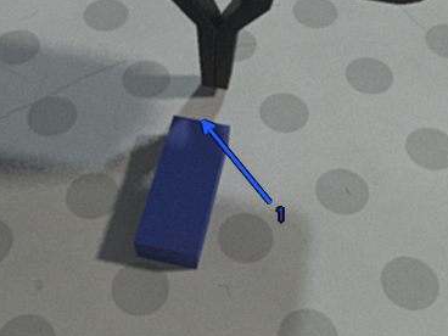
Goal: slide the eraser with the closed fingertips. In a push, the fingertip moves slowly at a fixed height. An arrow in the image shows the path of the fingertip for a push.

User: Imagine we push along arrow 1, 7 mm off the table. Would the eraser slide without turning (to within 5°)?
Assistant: No
